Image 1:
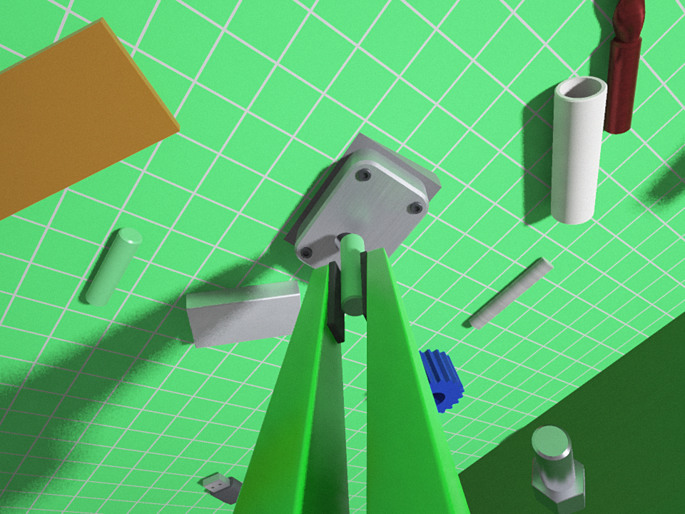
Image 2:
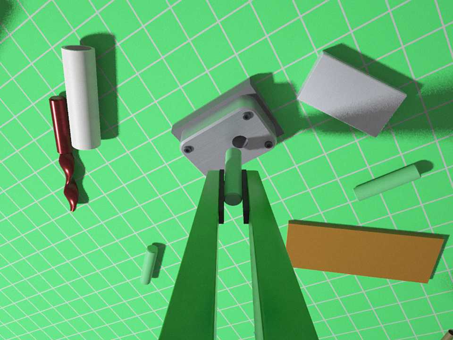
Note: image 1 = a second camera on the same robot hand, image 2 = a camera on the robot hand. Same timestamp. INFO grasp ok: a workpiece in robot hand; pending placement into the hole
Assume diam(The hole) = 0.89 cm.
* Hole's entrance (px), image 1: (346, 242)
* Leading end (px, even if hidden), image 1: (352, 242)
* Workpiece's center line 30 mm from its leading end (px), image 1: (354, 293)
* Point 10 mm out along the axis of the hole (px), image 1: (345, 256)
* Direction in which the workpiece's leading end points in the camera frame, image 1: [-0.01, -0.56, 0.83]
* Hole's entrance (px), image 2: (240, 142)
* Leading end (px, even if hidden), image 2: (233, 153)
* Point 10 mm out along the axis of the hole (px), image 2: (240, 153)
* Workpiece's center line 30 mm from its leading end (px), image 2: (233, 190)
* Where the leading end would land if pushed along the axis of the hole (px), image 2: (233, 145)
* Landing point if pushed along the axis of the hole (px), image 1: (352, 234)

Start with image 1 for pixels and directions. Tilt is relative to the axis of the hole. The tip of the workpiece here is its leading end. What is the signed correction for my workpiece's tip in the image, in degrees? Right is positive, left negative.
3°

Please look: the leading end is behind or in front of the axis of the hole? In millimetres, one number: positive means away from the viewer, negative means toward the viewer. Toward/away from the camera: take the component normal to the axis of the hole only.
-4

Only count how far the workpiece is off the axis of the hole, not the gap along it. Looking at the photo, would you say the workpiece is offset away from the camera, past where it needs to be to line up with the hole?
No

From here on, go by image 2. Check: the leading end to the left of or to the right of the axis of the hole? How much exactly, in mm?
Left, 4 mm
